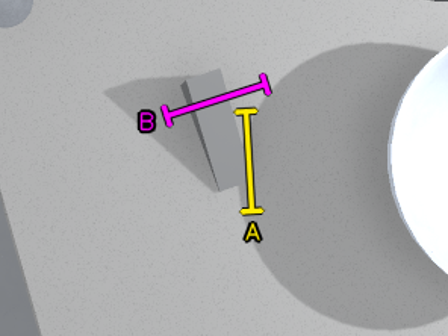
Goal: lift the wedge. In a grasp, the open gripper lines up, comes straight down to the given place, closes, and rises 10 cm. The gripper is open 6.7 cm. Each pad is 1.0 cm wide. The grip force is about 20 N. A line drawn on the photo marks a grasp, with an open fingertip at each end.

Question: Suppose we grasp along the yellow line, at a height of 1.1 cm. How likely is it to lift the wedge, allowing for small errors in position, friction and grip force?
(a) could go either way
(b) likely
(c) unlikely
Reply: c
